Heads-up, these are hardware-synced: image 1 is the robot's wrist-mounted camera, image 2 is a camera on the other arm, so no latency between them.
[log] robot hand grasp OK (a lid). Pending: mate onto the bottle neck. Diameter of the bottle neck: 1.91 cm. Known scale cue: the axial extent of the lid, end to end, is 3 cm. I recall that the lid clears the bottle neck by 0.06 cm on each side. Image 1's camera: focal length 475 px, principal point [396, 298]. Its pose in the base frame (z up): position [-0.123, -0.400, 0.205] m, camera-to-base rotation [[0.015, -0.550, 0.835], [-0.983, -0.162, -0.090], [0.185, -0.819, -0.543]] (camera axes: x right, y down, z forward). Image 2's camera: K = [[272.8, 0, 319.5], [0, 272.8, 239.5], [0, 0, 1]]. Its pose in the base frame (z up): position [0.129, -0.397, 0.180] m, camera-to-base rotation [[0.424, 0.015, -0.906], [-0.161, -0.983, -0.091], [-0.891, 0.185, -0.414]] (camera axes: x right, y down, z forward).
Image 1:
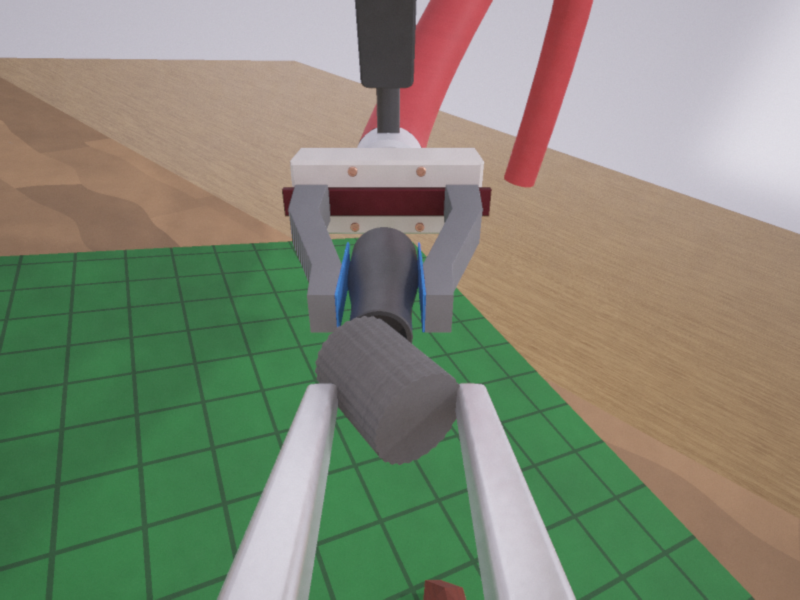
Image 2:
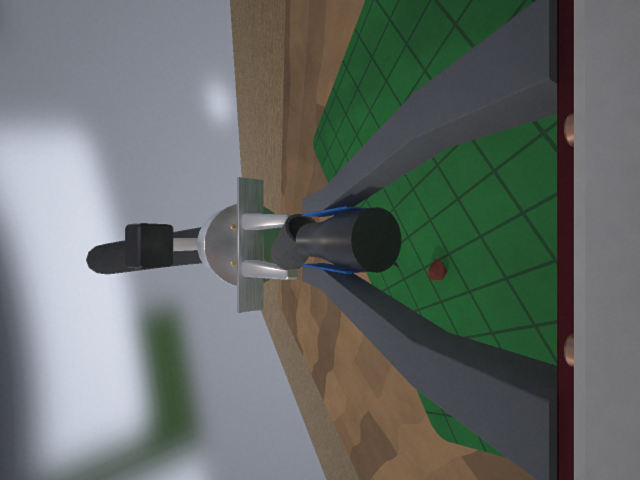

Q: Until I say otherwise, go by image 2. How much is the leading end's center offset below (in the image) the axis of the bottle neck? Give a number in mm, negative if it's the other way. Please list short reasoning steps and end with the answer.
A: Leading end at [304, 229], bottle neck at [310, 239]
Gap along the axis ≈ 8.8 mm
Pushed straight on, it lands at [311, 229]
Its miss has a component of 10.9 px toward the top of the picture
Scale that way ≈ 1.74 px/mm
Offset = 10.9 / 1.74 = 6.3 mm
=> -6.3
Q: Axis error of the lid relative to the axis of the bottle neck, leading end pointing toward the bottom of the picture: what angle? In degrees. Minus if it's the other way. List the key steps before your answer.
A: Leading end at [304, 229]
20 mm back along its center line: [292, 247]
If it were straight, that would be at [290, 230]
The difference has a component of 16.9 px toward the bottom of the picture
At about 1.51 px/mm, that's 16.9 / 1.51 = 11.2 mm
Its back end leans asin(11.2 / 20) = 34° that way, so its leading end points toward the top of the picture
=> -34
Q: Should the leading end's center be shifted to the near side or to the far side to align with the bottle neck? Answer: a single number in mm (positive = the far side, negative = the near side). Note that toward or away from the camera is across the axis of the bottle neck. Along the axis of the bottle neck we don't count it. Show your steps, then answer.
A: Image 2: leading end at [304, 229], bottle neck at [310, 239]
Image 1: leading end at [356, 356], bottle neck at [379, 338]
Let g be the gap along the axis, d the offset away from image 2's camera, and s the offset downward in image 2
s ≈ -6.2 mm
In image 2 it looks 3.9 mm out along the axis: 0.46 g - 0.89 d - 0.04 s = 3.9
In image 1 it looks 5.4 mm out along the axis: 0.56 g + 0.83 d - 0.02 s = 5.4
Solving: g = 8.8 mm, d = 0.4 mm
=> -0.4
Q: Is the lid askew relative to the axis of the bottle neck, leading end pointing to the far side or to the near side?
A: Far side
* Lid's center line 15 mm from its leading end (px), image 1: [385, 386]
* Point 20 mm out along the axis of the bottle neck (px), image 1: [377, 382]
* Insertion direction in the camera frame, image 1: [0.00, -0.48, 0.88]
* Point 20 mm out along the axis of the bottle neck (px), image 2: [296, 239]
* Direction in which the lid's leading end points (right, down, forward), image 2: [0.41, -0.56, -0.72]
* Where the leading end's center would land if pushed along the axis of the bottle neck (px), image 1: [358, 338]
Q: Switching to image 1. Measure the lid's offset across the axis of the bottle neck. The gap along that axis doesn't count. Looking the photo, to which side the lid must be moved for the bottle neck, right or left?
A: Right
